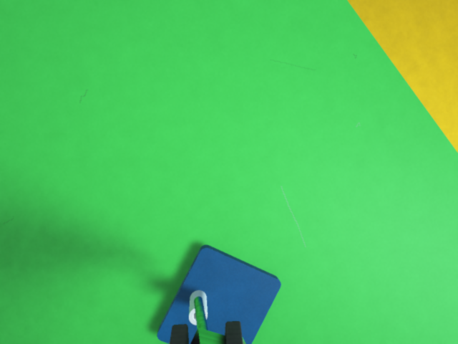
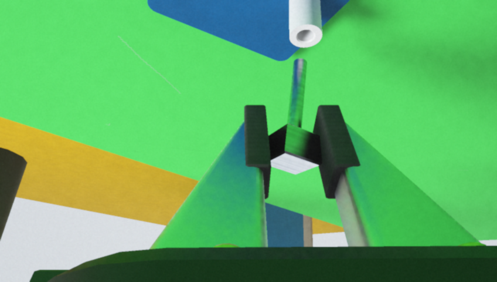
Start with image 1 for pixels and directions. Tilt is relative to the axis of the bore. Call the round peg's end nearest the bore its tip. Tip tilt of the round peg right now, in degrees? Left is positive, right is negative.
+6°

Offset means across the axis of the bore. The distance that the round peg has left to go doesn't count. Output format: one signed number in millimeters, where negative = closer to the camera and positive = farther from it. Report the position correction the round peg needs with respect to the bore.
10

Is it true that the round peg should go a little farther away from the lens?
Yes
